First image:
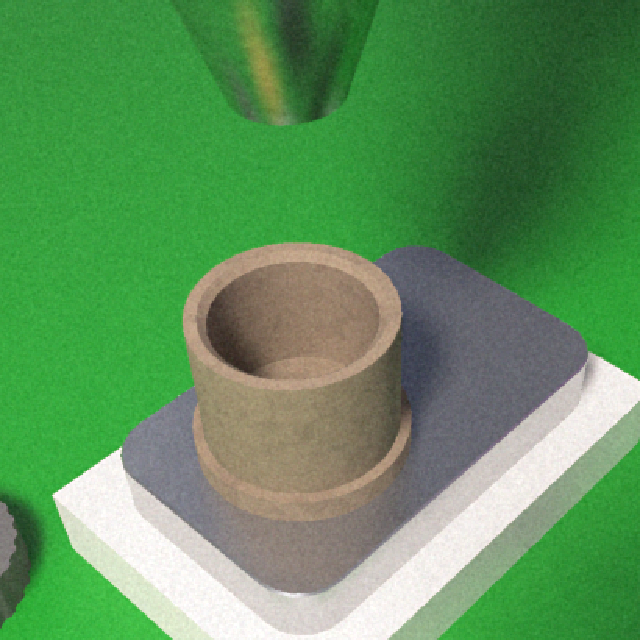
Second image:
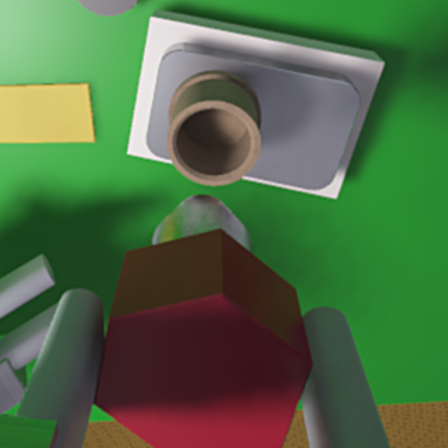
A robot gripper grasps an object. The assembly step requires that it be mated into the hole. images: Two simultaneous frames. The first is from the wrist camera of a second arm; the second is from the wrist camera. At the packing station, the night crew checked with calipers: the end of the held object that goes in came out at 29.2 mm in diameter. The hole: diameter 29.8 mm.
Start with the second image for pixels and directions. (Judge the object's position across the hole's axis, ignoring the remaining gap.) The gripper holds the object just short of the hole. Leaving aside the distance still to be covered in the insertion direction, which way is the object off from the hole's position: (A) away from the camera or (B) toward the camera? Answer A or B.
A
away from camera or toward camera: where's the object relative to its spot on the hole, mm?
away from camera, 4.7 mm
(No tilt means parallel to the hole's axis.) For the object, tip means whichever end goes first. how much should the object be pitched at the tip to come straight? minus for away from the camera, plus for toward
+2°
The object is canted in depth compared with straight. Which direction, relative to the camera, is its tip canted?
Away from the camera
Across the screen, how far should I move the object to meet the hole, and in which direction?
2.3 mm to the right
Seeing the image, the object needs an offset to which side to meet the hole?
The right
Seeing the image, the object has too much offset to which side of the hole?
The left
